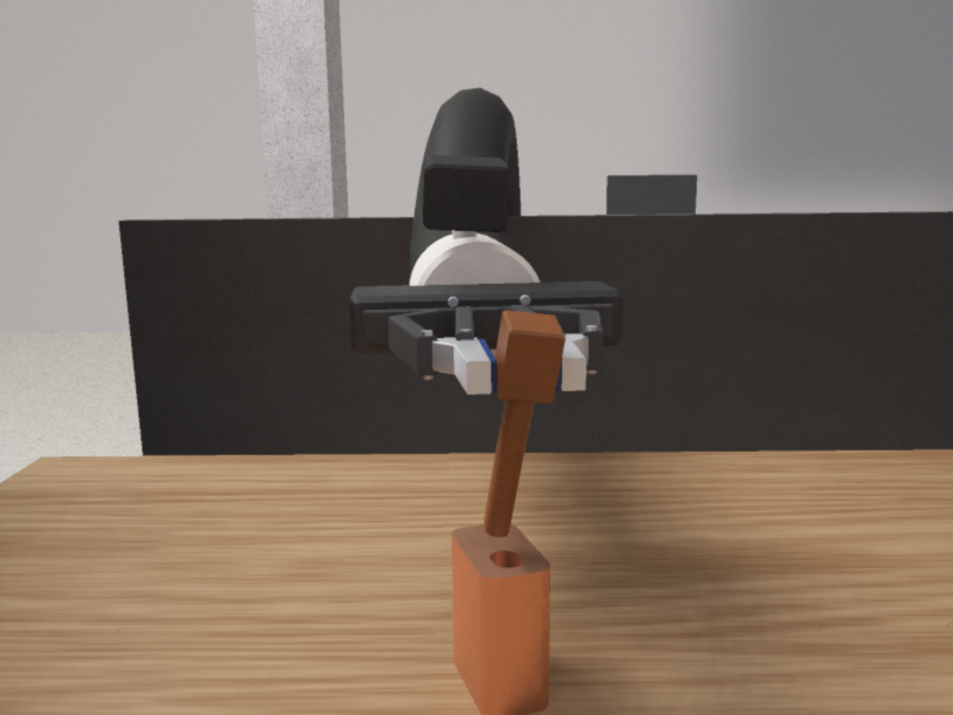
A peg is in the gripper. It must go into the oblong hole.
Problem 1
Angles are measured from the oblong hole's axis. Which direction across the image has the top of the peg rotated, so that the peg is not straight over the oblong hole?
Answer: Right
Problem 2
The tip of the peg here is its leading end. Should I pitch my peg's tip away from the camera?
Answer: No.
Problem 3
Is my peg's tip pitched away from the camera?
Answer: Yes.
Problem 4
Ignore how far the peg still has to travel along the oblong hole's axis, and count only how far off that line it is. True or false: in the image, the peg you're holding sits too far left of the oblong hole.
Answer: True
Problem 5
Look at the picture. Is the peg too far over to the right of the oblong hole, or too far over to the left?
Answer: left
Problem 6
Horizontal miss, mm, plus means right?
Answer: -3.7 mm
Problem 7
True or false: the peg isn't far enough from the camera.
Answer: False
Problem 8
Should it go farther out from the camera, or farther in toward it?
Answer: Farther in toward the camera, 4.1 mm.
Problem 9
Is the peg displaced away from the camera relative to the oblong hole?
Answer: Yes
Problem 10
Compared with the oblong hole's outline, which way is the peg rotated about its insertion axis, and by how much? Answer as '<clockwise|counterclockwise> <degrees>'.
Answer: clockwise 12
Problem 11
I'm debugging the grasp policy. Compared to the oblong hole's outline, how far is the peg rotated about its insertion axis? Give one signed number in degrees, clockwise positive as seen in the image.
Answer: 12°
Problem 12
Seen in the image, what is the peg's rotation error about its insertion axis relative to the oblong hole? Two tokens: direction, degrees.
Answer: clockwise 12
